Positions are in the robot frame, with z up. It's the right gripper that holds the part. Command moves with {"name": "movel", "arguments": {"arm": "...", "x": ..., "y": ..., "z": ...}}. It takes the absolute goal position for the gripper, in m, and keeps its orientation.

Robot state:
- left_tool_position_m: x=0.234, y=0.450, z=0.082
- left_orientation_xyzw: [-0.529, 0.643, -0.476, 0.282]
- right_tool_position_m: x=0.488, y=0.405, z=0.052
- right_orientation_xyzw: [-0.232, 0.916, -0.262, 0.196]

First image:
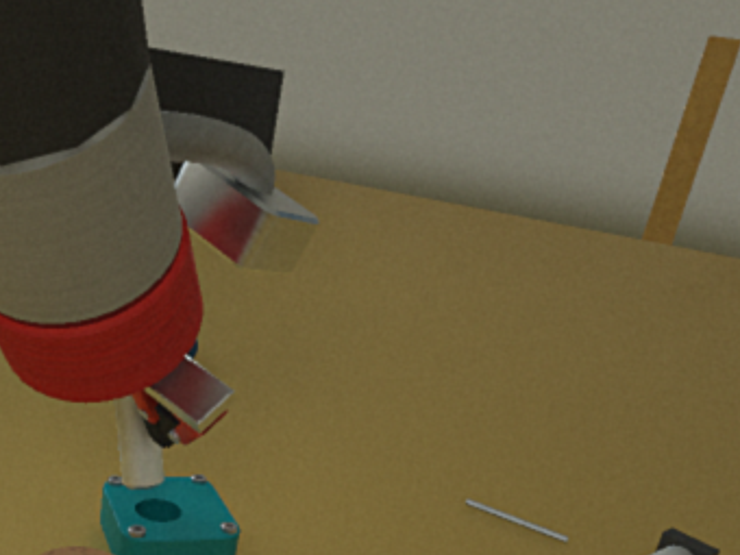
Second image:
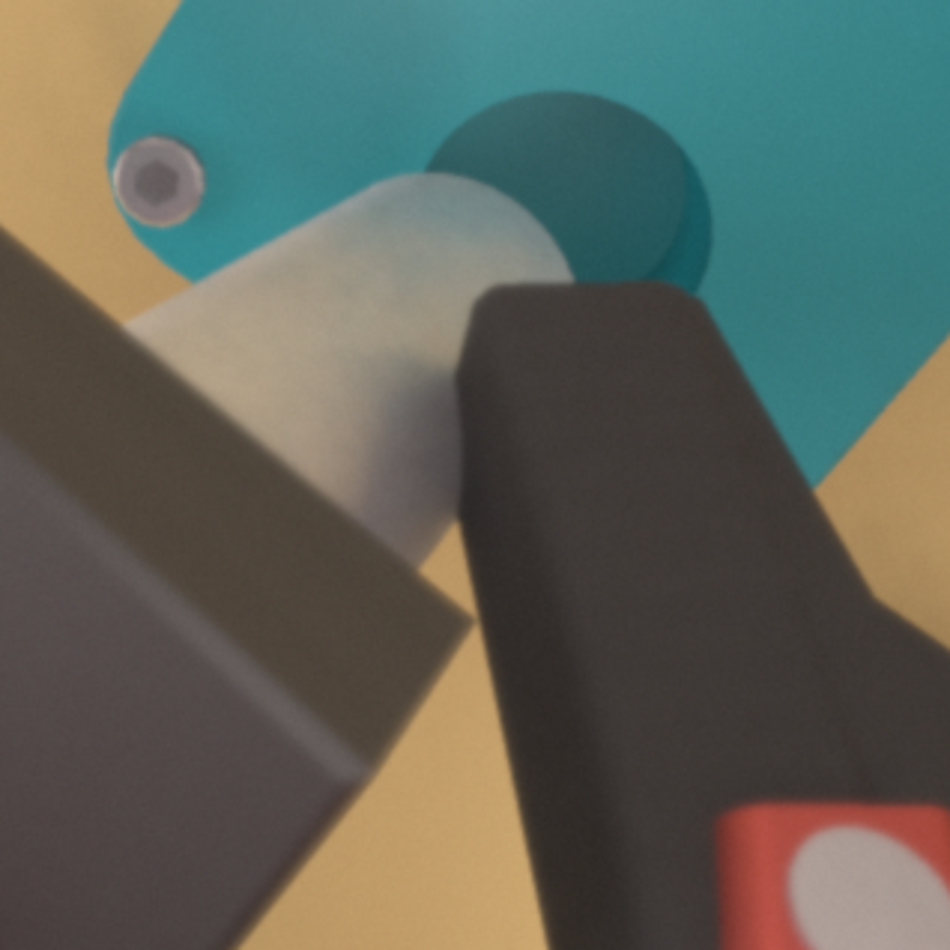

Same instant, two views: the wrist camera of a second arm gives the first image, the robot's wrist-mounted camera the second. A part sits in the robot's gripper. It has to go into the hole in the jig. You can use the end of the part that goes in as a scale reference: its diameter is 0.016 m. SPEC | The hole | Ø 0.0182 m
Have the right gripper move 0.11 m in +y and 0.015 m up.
{"name": "movel", "arguments": {"arm": "right", "x": 0.488, "y": 0.515, "z": 0.067}}

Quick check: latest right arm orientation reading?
[-0.232, 0.916, -0.262, 0.196]
